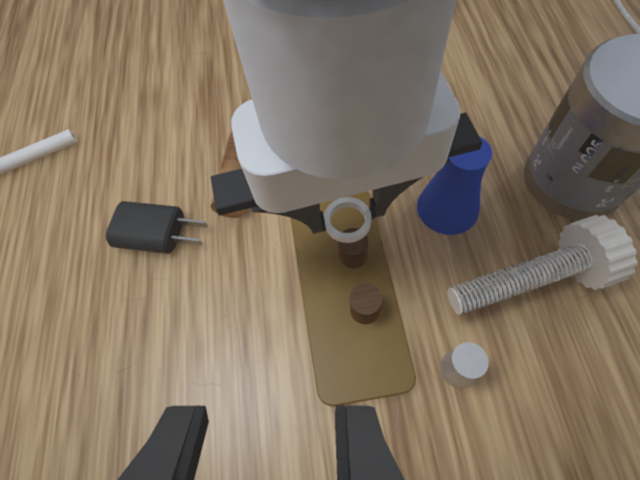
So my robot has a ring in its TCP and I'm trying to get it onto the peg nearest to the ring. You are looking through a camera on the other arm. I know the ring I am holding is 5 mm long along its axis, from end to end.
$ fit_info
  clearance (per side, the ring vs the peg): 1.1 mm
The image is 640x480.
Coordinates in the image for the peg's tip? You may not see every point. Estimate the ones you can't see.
[353, 241]
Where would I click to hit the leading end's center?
[347, 222]
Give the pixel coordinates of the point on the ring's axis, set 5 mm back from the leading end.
[347, 217]
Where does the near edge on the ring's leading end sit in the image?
[348, 242]
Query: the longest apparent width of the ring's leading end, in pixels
46 px
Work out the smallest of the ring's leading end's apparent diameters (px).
40 px
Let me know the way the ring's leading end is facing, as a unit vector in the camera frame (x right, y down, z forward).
[0.07, 0.45, 0.89]
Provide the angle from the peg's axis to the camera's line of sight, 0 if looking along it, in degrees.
26°
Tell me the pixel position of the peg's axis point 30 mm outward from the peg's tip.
[352, 215]
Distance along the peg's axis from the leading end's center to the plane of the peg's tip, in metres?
0.0092 m
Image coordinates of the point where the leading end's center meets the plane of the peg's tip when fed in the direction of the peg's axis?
[347, 229]
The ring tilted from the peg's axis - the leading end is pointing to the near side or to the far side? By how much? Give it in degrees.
0°
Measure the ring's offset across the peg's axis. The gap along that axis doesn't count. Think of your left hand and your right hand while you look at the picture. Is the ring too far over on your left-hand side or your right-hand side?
It's too far over on the left-hand side.
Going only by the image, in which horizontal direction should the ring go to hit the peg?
Rightward
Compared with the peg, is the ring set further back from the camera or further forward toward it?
Further back
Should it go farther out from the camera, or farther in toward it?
Farther in toward the camera, 7.5 mm.
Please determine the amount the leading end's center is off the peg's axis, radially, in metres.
0.0080 m
